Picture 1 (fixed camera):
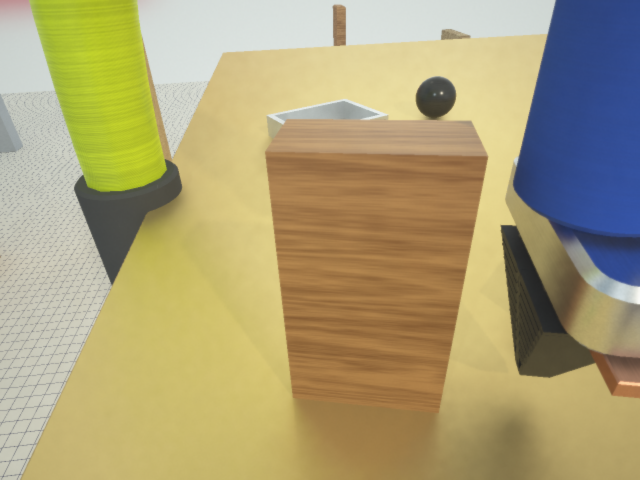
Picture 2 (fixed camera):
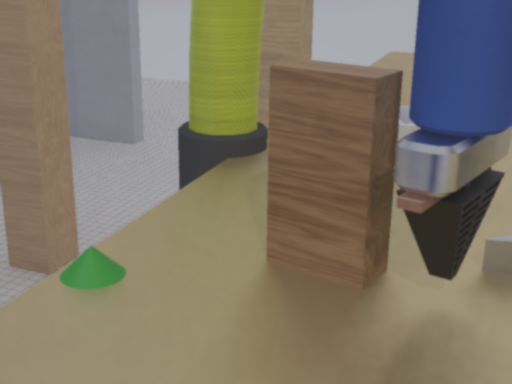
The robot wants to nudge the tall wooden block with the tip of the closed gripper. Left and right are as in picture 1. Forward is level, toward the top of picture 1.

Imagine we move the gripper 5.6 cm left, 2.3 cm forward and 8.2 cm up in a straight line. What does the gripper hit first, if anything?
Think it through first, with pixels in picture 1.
Path of the gripper's tip: (532, 369) to (415, 189)
Height above the table: 1.6 cm to 9.8 cm
After 4.2 cm, a finger hits the tall wooden block at (462, 170).
Answer: The tall wooden block
